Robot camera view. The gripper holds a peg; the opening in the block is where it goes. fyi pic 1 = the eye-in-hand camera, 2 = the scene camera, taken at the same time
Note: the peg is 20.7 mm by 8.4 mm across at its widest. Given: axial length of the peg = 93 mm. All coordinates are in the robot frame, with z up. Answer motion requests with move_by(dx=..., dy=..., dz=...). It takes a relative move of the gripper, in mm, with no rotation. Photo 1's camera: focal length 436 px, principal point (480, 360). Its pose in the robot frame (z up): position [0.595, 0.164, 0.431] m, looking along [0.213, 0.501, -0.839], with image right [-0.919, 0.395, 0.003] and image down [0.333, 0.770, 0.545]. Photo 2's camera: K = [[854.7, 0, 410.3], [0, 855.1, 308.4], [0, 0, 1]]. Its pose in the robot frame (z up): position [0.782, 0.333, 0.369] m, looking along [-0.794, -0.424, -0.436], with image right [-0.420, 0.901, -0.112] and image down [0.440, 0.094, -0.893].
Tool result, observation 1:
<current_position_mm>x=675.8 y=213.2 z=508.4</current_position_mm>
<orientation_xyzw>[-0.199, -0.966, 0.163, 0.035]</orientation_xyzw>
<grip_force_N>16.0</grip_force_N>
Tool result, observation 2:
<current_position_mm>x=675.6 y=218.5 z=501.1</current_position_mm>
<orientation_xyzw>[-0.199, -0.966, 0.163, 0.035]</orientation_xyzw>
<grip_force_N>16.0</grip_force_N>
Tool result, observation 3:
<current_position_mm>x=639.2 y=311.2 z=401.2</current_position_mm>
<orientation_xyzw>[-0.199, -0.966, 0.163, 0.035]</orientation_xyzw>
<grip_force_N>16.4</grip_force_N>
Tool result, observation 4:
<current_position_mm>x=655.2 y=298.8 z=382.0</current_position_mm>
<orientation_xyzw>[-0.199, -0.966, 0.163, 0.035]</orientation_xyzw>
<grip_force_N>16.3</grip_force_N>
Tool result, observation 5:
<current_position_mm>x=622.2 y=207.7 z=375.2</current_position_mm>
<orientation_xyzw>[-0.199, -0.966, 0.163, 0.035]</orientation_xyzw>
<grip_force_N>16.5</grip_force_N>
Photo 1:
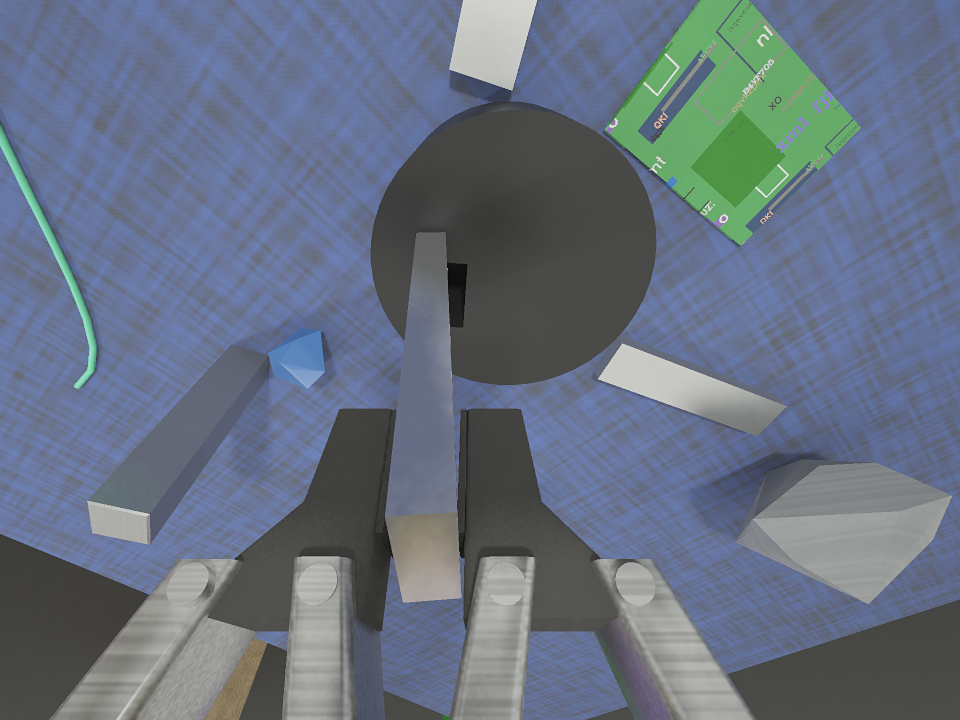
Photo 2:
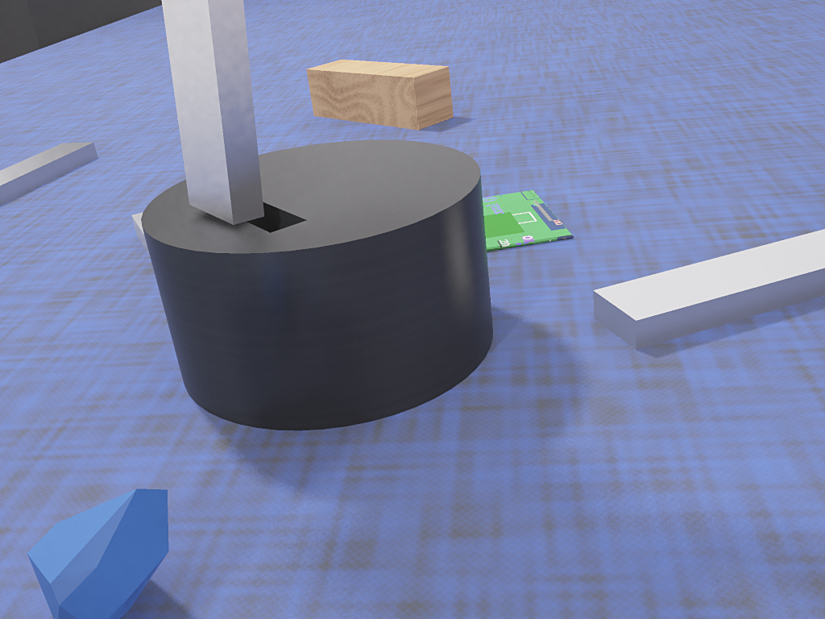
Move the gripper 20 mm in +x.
move_by(dx=20.0, dy=0.0, dz=0.0)
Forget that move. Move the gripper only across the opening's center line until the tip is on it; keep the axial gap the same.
move_by(dx=-0.1, dy=11.3, dz=0.0)
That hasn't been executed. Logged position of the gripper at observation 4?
x=655.2 y=298.8 z=382.0
